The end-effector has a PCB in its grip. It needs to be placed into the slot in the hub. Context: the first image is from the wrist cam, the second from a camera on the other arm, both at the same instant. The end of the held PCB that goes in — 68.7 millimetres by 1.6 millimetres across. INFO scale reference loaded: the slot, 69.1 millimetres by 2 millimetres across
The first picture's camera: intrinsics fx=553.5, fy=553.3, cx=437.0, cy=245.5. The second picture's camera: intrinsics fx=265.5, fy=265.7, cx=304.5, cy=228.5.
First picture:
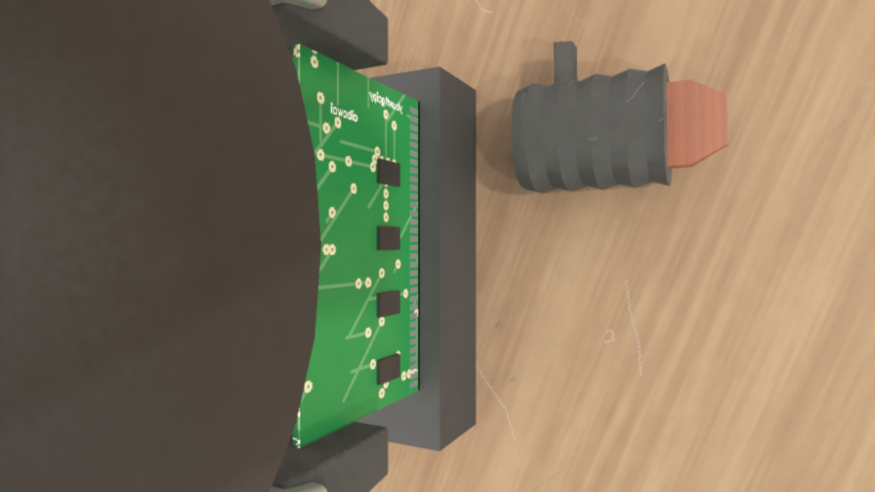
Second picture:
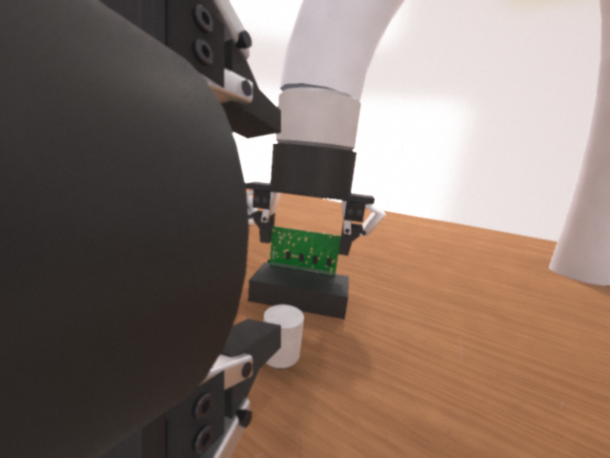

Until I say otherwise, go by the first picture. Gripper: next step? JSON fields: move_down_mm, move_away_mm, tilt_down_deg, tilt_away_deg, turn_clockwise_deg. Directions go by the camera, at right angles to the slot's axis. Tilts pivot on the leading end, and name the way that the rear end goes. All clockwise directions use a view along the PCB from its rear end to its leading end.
{"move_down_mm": 0.0, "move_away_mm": 0.0, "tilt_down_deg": 0, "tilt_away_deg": 0, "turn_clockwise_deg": 0}
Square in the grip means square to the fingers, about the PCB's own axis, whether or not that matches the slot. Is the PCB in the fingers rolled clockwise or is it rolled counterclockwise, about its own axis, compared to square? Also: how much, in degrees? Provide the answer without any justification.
0°
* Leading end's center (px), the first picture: [415, 245]
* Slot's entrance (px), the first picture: [416, 245]
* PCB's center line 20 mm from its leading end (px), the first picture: [368, 245]
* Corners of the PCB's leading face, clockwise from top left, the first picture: [412, 107], [418, 107], [418, 384], [412, 384]
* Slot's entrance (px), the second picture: [301, 270]
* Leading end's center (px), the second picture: [301, 270]
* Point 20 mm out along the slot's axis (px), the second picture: [303, 252]
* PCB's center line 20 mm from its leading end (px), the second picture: [303, 251]
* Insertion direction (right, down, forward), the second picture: [-0.10, 0.96, 0.26]
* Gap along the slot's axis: 0.0006 m
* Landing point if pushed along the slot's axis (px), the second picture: [301, 270]
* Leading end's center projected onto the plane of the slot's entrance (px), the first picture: [416, 245]
